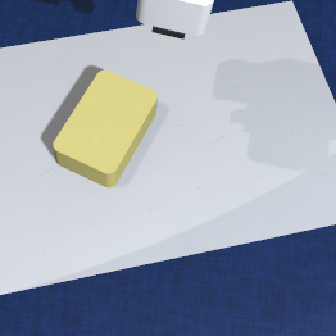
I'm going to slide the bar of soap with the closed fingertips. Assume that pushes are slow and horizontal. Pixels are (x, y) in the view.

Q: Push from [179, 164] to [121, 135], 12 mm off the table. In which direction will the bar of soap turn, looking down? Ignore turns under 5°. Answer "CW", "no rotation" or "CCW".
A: no rotation
